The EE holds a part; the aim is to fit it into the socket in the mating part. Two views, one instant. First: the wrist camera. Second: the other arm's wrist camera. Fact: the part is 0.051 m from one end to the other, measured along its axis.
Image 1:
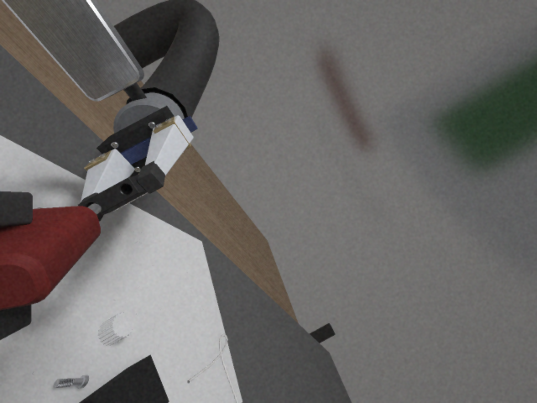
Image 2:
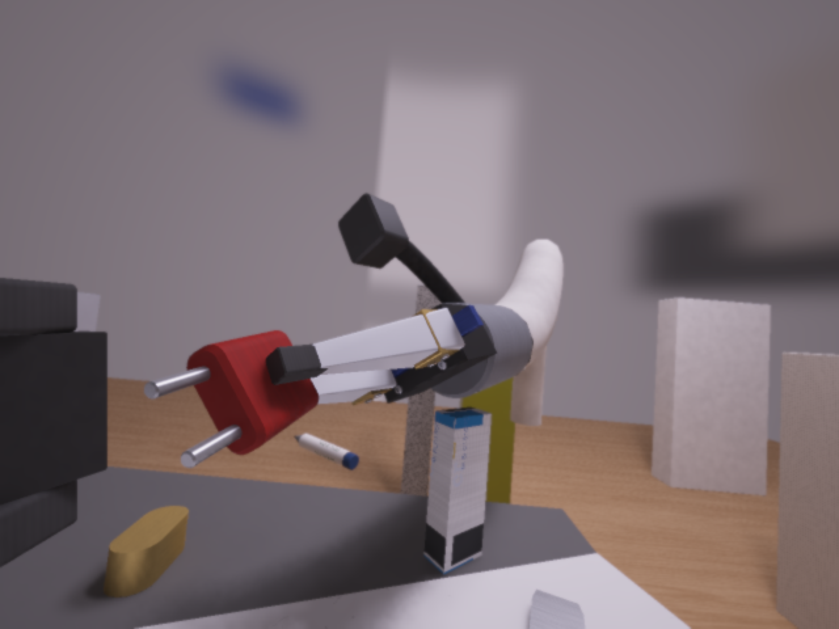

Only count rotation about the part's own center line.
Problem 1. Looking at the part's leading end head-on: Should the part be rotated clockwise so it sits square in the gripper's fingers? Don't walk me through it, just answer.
No
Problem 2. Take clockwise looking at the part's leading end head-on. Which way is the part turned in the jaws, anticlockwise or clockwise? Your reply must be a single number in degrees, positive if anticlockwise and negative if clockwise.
-5
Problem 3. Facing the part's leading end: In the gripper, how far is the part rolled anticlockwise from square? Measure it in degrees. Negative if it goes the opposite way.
-5
